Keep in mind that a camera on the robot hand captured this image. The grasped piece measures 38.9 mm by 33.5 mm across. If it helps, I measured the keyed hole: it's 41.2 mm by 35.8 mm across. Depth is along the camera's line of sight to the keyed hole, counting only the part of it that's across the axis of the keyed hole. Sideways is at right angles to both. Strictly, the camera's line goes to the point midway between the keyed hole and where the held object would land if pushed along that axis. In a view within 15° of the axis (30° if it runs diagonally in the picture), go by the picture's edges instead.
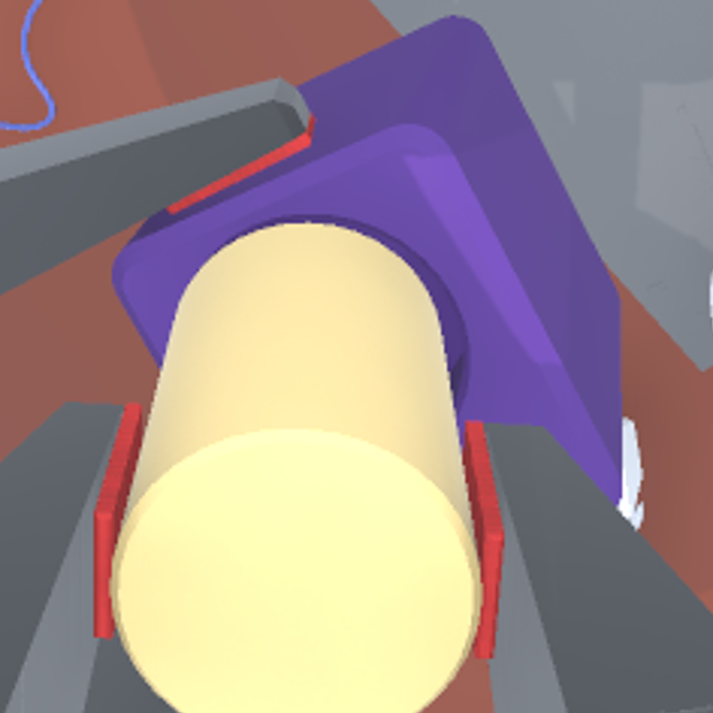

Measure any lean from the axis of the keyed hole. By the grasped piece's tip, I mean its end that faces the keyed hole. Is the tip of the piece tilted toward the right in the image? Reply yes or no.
no
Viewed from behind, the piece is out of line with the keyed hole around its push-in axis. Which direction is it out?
Clockwise
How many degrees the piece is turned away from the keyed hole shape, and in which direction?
9° clockwise
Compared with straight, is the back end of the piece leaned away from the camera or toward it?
Toward the camera
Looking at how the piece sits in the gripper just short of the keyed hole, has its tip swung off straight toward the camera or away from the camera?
Its tip has swung 5° away from the camera.
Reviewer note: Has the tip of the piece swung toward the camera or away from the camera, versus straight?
The tip has swung 5° away from the camera.
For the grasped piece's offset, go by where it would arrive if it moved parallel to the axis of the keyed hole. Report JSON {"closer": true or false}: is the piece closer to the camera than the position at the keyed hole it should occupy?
{"closer": true}
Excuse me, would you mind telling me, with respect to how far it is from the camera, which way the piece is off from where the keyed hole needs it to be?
Too near the camera
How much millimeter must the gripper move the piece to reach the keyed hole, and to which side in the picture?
2.0 mm to the right
